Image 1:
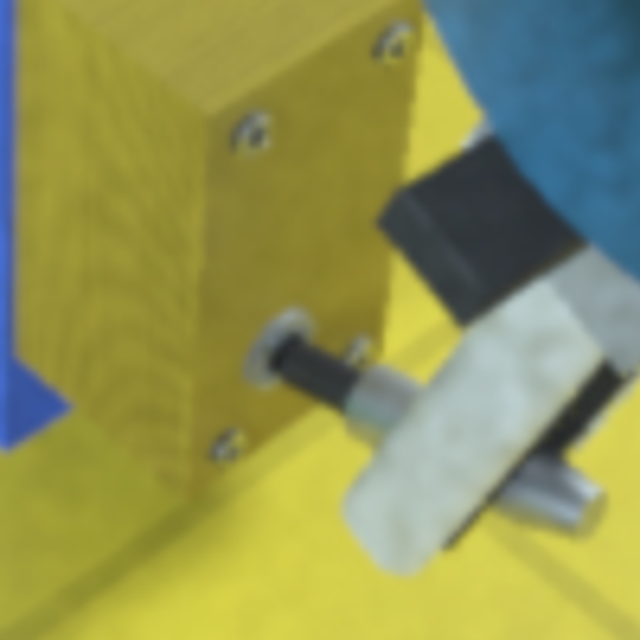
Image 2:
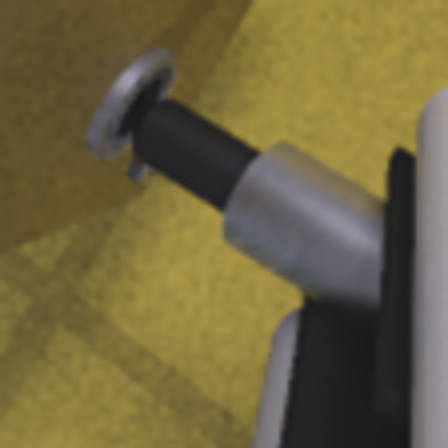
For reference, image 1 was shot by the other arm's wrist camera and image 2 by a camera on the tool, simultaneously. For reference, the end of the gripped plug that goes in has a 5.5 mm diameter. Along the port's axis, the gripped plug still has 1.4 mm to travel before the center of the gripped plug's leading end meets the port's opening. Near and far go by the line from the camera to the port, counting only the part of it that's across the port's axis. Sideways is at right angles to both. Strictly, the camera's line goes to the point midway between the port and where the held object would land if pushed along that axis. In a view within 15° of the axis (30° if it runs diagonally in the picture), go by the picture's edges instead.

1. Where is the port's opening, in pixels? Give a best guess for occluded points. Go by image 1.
(284, 352)

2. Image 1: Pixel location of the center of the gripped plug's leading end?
(289, 359)

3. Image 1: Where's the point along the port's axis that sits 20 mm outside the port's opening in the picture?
(414, 457)

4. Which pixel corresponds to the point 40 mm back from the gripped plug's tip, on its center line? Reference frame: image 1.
(589, 515)

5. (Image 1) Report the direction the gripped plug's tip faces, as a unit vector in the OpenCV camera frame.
[-0.81, -0.37, 0.46]

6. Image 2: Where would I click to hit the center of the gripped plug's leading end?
(148, 124)

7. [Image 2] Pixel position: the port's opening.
(139, 108)

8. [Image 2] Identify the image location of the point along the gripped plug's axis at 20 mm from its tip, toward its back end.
(354, 252)

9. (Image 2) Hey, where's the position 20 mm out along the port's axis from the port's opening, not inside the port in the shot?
(345, 254)

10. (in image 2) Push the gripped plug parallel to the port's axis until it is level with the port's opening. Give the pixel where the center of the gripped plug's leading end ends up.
(134, 114)

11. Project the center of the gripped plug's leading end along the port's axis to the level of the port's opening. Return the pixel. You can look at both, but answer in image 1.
(281, 353)

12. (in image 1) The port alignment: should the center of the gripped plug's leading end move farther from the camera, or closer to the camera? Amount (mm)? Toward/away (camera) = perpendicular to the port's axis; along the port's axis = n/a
farther, 0.6 mm

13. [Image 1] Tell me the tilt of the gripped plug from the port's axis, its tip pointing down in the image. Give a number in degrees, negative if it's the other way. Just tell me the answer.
9.9

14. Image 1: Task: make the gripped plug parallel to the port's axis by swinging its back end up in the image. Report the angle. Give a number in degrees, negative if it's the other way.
-9.9
